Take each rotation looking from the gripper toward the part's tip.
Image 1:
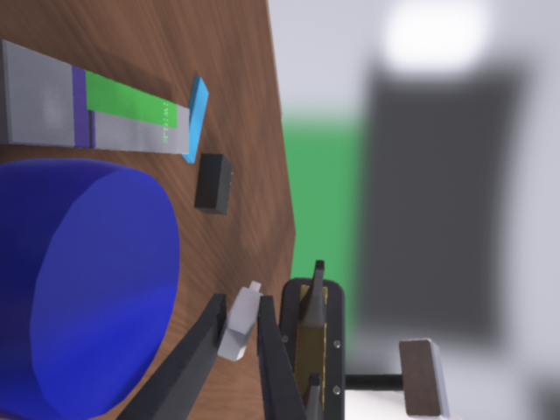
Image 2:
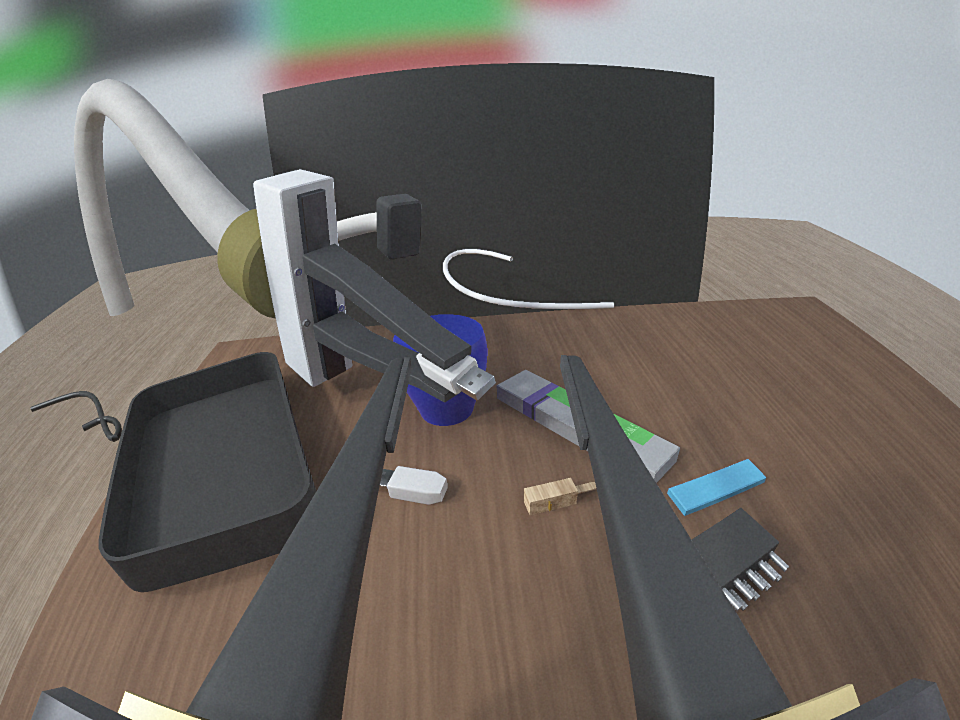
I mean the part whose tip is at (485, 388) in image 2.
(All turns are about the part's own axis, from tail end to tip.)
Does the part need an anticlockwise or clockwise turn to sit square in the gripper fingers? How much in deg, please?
18 degrees anticlockwise
